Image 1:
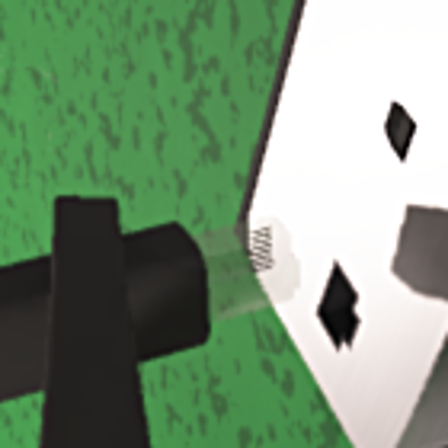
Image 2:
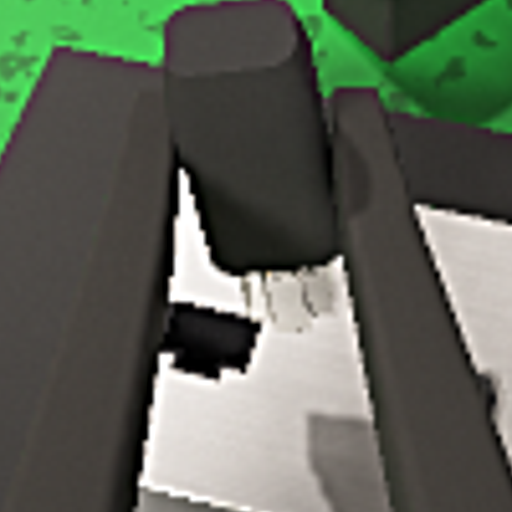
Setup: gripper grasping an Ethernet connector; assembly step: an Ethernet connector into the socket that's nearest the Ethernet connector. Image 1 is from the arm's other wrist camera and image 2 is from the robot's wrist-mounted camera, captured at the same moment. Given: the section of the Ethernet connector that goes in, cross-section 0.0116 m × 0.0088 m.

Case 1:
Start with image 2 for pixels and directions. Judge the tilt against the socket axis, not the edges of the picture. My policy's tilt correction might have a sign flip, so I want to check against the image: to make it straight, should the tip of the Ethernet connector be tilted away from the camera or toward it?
The tip should be tilted away from the camera.
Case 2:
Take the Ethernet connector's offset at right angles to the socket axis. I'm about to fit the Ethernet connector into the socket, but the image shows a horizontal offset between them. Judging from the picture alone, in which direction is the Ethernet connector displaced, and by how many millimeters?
Right, 12.2 mm.
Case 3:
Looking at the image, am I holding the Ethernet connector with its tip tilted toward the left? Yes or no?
No
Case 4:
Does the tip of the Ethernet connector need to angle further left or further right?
Further left
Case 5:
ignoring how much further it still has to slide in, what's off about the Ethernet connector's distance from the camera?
it's too close
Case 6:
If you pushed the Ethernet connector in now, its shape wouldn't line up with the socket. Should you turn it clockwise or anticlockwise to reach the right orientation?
Turn it clockwise.
